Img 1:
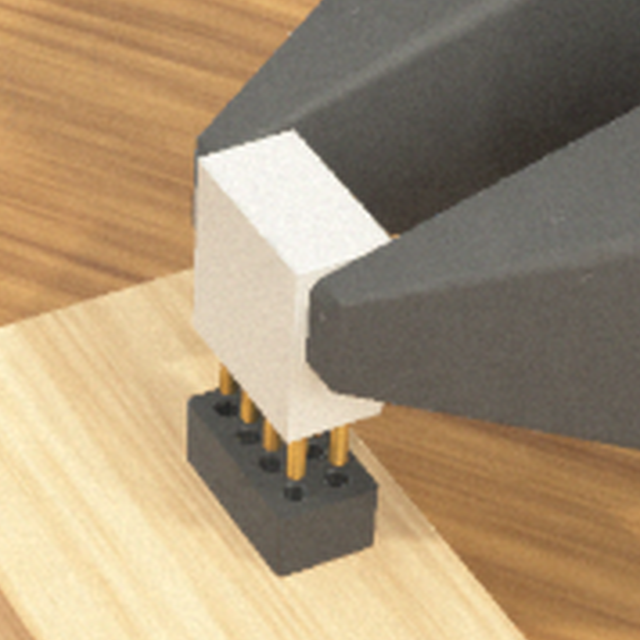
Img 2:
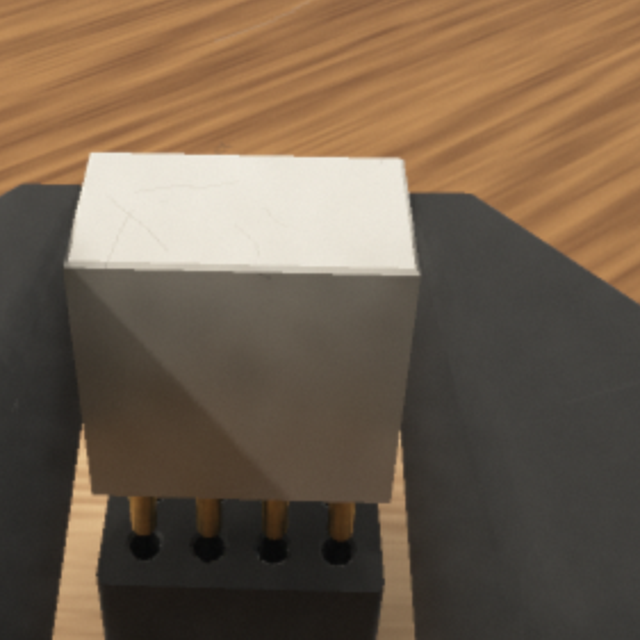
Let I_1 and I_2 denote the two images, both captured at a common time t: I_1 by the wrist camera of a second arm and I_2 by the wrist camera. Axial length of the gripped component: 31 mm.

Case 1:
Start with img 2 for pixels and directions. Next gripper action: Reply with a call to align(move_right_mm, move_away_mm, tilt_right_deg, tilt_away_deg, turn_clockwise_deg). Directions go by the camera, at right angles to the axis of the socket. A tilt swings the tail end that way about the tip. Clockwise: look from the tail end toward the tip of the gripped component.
align(-0.1, 0.0, 0, 0, 0)
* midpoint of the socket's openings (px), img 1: (281, 442)
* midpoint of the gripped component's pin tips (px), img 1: (282, 423)
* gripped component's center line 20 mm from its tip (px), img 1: (290, 279)
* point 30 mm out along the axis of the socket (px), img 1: (294, 223)
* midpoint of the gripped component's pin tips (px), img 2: (243, 498)
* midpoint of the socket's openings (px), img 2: (242, 517)
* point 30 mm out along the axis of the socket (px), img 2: (243, 243)
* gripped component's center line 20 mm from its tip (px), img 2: (243, 322)
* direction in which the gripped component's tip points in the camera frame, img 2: [0.00, 0.82, 0.57]
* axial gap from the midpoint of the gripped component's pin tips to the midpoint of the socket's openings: 3 mm
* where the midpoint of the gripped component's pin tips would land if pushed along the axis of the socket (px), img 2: (243, 517)
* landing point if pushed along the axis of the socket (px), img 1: (281, 441)
